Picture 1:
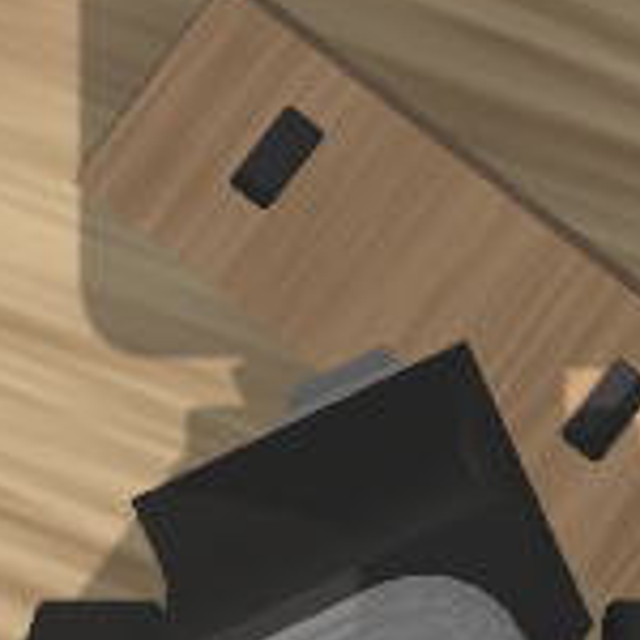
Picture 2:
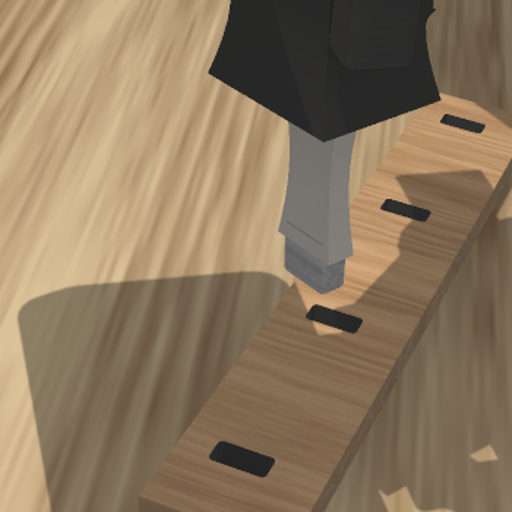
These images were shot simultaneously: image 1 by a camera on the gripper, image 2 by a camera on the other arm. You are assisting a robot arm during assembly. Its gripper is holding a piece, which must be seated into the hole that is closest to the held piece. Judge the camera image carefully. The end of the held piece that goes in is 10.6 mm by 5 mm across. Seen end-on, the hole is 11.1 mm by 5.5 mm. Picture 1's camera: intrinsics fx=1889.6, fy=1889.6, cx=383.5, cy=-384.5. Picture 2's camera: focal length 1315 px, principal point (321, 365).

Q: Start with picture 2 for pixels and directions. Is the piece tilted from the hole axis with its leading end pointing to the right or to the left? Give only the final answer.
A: right
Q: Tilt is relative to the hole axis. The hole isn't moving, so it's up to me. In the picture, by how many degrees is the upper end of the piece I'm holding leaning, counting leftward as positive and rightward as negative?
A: 3°
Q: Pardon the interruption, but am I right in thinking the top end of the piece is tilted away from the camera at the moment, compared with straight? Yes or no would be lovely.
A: Yes
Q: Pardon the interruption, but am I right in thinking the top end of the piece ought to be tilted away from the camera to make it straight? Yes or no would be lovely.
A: No
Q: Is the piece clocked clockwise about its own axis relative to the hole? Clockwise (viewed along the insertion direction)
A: yes
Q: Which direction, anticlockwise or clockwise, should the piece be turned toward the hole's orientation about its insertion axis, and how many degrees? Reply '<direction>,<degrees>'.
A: anticlockwise,28
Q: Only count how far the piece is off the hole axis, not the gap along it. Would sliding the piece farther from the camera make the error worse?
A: Yes
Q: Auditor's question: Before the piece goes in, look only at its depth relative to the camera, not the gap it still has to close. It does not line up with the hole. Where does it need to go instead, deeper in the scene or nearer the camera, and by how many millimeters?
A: Nearer the camera, 11.7 mm
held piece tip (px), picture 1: (346, 390)
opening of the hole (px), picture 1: (277, 157)
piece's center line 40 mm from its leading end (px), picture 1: (366, 596)
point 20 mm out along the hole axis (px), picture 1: (265, 215)
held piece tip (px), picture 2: (313, 276)
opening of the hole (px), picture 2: (242, 458)
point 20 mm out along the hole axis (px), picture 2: (249, 372)
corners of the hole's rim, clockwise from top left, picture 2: (220, 439), (276, 459), (264, 478), (206, 458)
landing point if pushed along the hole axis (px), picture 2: (296, 419)
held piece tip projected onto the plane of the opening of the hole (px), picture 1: (352, 269)
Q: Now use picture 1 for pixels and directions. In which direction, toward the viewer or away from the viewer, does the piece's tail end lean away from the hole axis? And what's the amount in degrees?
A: toward, 3 degrees
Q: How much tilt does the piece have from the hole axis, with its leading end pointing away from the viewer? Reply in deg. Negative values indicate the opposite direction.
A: 3
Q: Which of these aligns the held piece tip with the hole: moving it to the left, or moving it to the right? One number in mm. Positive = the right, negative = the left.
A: -9.7
